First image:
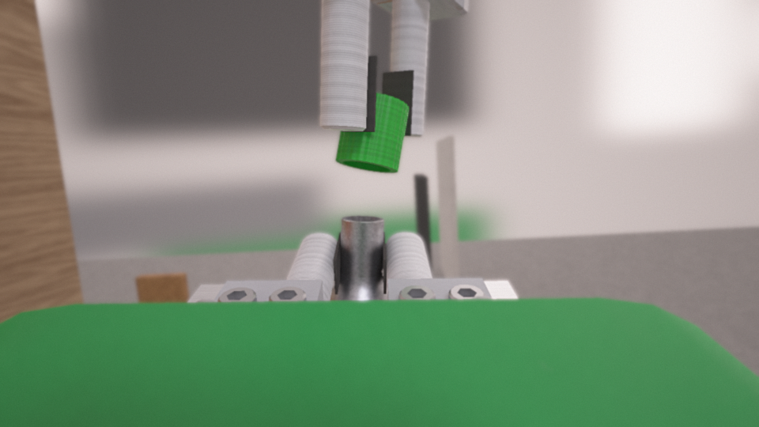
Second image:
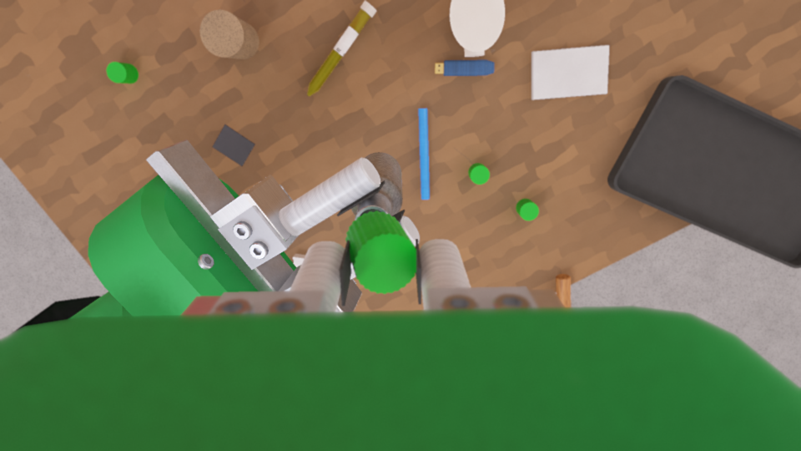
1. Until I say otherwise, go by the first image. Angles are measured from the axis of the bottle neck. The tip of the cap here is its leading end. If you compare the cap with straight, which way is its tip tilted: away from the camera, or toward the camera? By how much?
Toward the camera, 10.4 degrees
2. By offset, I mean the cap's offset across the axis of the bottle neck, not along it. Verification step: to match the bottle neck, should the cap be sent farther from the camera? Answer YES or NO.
NO
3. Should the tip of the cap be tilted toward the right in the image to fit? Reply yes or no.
yes
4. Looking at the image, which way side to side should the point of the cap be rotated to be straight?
Right
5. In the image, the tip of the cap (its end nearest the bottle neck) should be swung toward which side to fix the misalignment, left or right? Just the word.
right
